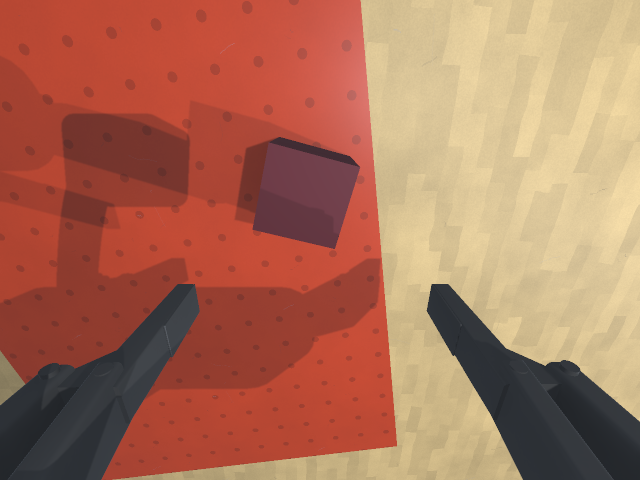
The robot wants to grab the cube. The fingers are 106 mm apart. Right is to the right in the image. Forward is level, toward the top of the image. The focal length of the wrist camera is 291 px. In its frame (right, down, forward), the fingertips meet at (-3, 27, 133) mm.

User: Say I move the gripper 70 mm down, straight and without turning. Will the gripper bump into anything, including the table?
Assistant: Yes.

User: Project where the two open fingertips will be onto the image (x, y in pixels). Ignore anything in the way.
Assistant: (235, 239) and (391, 239)

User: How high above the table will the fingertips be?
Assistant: -15 mm

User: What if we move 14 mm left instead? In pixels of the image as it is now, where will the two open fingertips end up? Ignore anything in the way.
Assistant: (165, 298) and (398, 297)

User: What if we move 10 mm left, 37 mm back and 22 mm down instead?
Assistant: (204, 330) and (389, 329)

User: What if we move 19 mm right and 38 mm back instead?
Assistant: (247, 360) and (455, 359)

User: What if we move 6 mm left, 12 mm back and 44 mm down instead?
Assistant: (217, 273) and (390, 273)

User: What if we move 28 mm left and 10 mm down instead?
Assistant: (146, 287) and (365, 287)

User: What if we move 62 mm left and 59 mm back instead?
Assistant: (97, 392) and (298, 391)

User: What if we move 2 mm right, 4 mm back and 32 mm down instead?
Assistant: (223, 271) and (411, 271)

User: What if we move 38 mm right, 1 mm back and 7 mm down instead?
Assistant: (283, 291) and (501, 291)
